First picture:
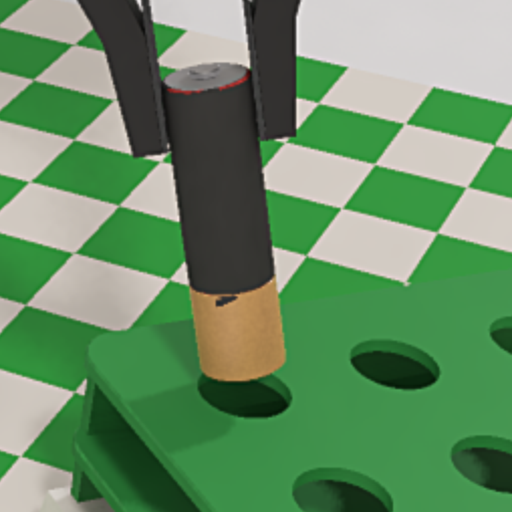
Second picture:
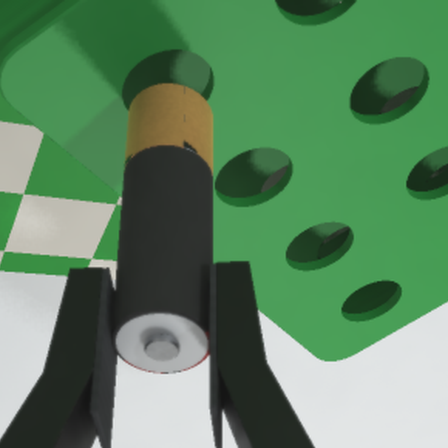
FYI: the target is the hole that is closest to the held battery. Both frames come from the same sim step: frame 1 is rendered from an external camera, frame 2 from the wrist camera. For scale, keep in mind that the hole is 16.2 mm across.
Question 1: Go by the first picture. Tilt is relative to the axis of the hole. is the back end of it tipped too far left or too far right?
left
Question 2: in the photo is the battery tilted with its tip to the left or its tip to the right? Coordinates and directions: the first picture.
right
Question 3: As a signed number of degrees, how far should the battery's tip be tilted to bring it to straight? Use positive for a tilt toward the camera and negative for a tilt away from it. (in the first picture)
-5°
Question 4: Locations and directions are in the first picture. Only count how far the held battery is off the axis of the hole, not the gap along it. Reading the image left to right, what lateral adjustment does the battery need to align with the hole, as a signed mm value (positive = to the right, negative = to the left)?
+1.1 mm
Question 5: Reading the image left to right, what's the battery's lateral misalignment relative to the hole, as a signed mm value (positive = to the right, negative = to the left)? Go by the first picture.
-1.1 mm
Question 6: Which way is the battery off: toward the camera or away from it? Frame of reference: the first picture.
Toward the camera, 1.0 mm.
